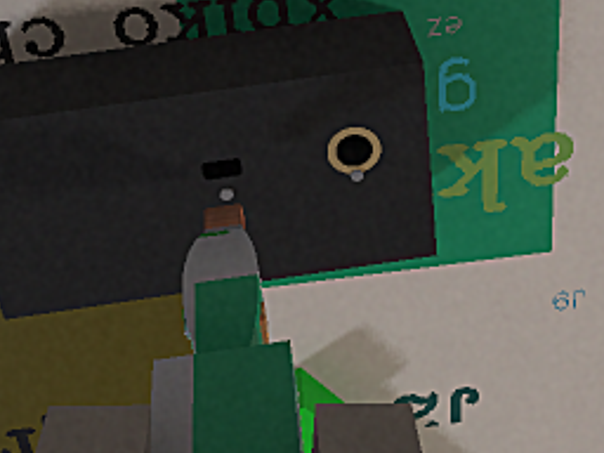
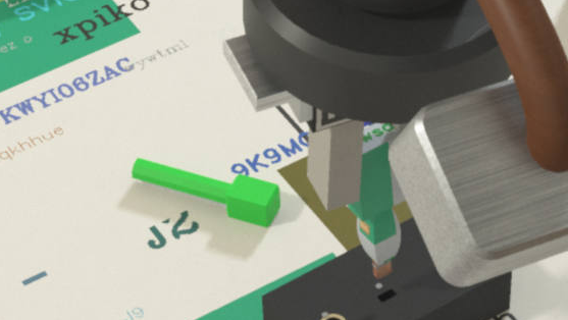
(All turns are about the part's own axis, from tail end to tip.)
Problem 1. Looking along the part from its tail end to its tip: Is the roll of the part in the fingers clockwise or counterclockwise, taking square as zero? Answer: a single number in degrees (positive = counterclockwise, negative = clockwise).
+9.2
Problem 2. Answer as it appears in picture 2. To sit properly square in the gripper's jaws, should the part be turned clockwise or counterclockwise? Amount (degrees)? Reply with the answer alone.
9.2° clockwise
